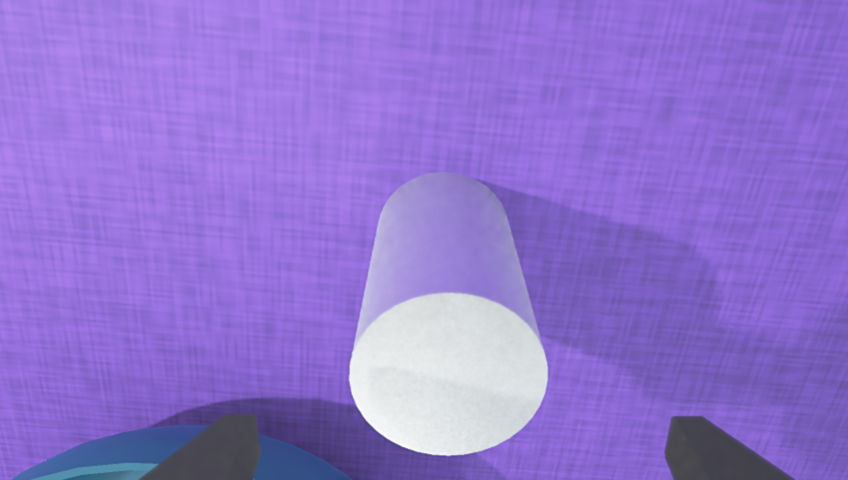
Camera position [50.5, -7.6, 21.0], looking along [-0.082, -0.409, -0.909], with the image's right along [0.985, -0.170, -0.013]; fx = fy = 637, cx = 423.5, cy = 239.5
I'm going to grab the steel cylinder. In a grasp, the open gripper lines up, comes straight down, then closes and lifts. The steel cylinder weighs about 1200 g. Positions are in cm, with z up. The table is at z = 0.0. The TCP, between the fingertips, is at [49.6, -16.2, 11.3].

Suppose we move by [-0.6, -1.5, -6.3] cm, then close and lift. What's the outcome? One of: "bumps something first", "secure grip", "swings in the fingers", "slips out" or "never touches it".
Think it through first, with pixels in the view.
Open fingertips: [304, 329] and [575, 329]
Their height above the table: 5.0 cm
Way in: clear.
The fingers overlap it by 3.5 cm from their tips.
Width at the pads: 4.7 cm
Once gripped, the pads press on it head-on.
Weight: about 1200 g
Center of mass: [445, 292], 0.8 cm horizontally from the middle of where it's gripped
The pads can hold that.
Answer: secure grip

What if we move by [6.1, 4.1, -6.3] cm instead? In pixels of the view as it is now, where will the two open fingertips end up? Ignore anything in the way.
[509, 102] and [829, 102]

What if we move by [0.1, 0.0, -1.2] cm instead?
[275, 392] and [652, 394]

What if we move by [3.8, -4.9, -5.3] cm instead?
[470, 422] and [740, 424]
